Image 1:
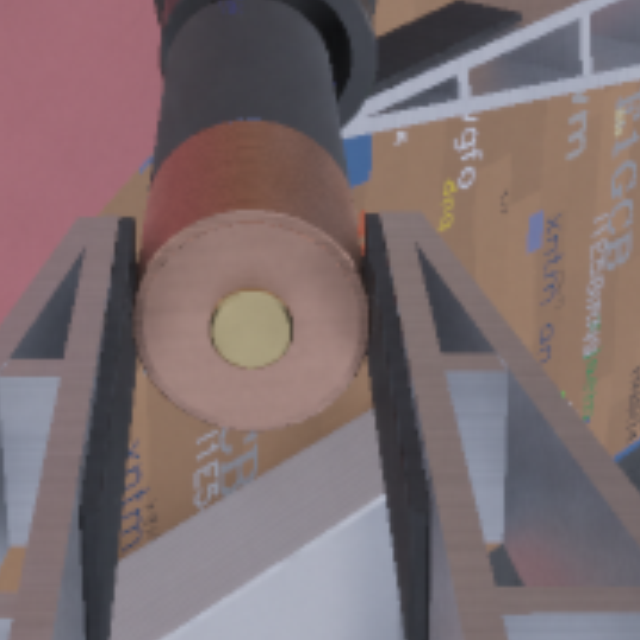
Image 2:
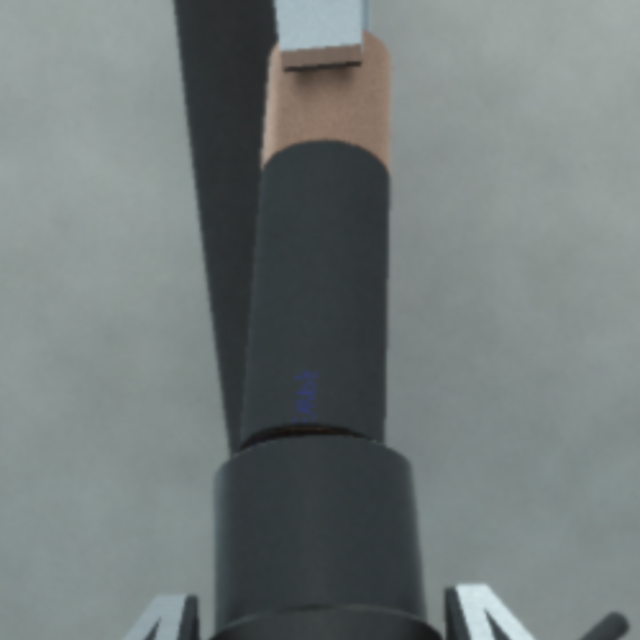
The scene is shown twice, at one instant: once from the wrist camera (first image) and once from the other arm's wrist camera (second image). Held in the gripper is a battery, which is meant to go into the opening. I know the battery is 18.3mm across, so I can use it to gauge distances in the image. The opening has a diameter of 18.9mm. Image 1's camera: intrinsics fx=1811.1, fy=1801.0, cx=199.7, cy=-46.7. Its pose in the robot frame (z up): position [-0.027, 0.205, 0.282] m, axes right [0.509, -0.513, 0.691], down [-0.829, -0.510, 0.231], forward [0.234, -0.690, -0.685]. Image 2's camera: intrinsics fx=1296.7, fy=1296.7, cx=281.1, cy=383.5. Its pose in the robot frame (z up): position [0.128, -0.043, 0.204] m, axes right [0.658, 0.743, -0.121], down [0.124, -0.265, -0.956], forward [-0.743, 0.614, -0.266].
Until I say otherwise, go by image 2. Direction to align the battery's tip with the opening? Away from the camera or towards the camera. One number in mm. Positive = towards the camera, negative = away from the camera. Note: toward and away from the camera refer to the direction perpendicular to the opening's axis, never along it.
2.4
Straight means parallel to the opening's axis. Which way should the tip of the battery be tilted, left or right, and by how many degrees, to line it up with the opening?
Right, 5 degrees
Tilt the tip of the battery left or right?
Right
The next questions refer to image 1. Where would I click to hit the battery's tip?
(247, 74)
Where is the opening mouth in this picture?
(268, 59)
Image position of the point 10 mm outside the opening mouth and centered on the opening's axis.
(270, 93)
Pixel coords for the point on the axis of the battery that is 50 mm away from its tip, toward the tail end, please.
(250, 248)
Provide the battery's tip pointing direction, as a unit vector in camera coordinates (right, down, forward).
[0.02, -0.23, 0.97]
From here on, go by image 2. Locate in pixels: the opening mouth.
(313, 479)
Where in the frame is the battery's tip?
(311, 458)
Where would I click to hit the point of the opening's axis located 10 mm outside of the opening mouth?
(309, 406)
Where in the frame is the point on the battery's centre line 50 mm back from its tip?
(327, 143)
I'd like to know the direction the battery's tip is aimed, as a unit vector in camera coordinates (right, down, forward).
[-0.05, 0.88, -0.48]
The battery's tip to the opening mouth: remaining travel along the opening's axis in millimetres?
3.9 mm
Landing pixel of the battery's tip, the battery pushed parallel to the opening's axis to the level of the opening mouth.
(313, 487)
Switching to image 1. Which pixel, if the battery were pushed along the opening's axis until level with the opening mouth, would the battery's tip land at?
(247, 61)
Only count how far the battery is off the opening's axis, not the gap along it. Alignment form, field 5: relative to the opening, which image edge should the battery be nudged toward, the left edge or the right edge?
Right edge
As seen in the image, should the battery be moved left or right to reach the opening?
Right
